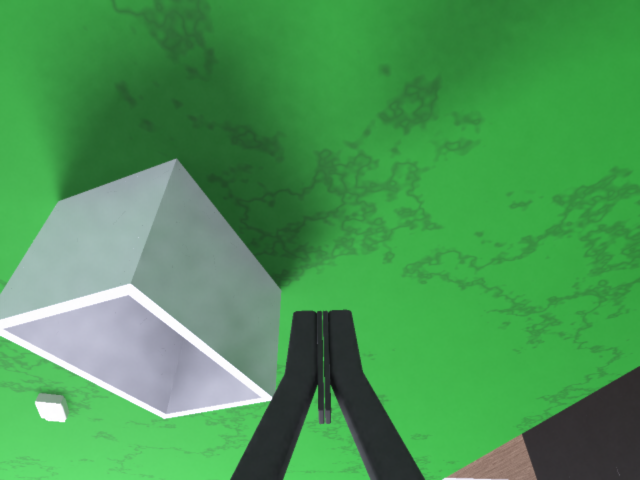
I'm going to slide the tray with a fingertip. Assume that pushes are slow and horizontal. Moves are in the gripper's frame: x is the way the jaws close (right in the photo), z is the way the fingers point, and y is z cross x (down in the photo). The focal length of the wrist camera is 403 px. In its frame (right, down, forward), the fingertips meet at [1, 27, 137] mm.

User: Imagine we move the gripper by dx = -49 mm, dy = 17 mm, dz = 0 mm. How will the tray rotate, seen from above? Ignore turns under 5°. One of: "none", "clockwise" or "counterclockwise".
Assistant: none
